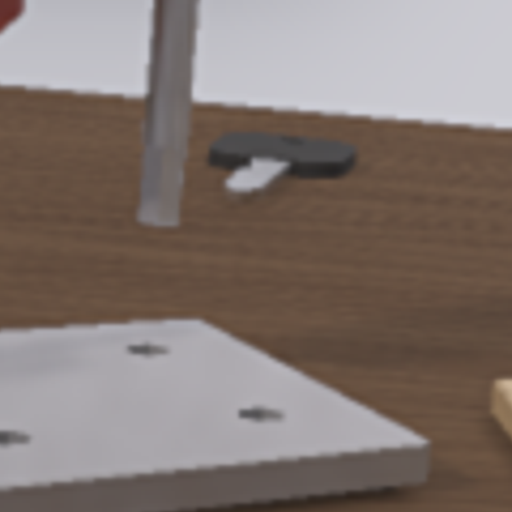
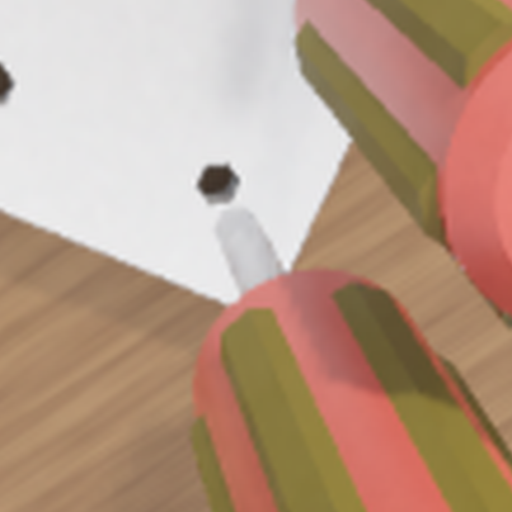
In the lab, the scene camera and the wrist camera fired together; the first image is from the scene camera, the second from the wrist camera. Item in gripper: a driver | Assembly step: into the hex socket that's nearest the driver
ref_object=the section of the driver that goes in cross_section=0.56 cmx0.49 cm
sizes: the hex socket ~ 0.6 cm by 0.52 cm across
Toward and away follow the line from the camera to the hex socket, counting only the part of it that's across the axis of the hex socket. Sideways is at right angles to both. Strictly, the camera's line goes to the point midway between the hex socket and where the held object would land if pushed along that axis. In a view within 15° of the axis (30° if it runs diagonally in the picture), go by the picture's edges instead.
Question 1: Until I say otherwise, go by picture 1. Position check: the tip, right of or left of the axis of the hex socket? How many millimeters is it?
0 mm
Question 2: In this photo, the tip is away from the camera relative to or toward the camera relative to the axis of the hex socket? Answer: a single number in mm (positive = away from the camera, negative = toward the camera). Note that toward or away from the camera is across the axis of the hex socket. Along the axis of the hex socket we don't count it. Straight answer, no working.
0
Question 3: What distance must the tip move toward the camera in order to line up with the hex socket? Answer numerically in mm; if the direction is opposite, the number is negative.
0
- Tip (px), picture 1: [159, 222]
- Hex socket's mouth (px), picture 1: [147, 349]
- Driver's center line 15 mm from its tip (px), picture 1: [168, 104]
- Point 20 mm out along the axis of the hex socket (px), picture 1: [157, 195]
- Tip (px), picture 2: [236, 225]
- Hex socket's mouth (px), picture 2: [218, 184]
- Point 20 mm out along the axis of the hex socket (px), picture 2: [240, 229]
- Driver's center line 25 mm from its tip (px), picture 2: [269, 296]
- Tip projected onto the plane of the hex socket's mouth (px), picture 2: [217, 188]
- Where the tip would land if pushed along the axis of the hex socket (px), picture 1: [150, 349]
